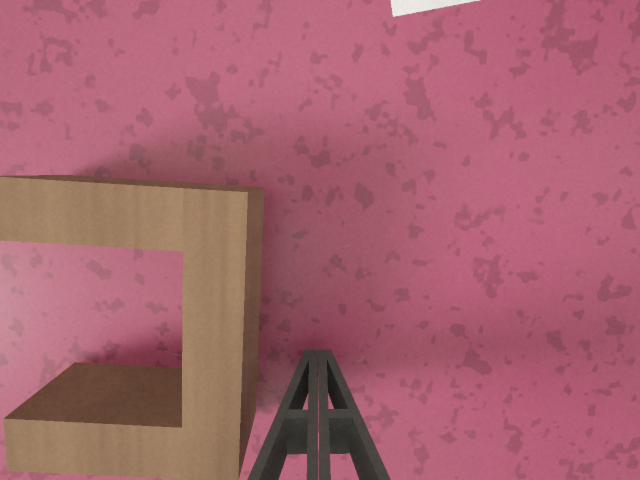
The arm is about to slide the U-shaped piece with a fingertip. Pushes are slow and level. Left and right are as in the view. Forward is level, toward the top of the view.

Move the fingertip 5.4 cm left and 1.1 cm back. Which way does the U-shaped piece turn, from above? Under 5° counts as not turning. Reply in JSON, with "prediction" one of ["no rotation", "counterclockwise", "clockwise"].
{"prediction": "clockwise"}
